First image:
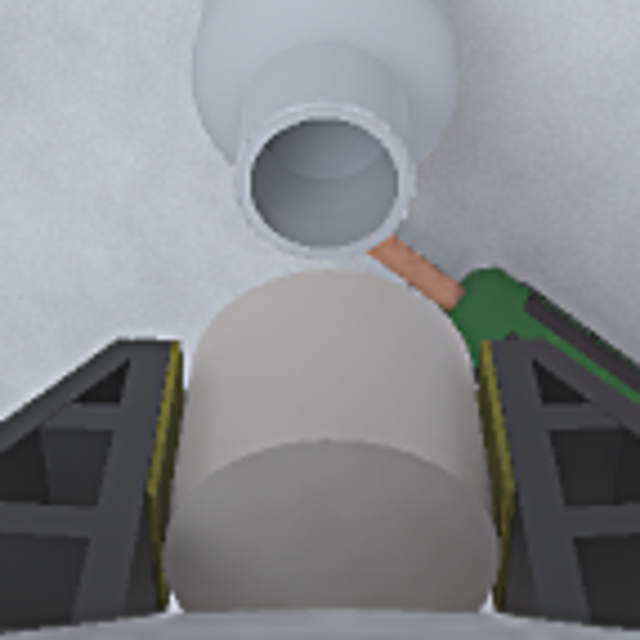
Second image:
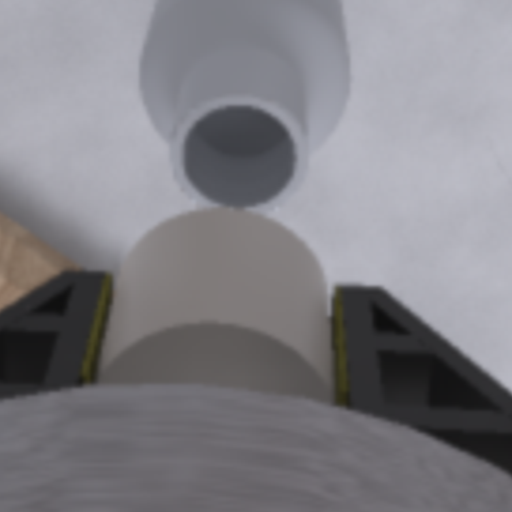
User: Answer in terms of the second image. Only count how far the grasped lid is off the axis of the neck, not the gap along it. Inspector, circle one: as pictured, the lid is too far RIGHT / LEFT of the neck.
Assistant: Left
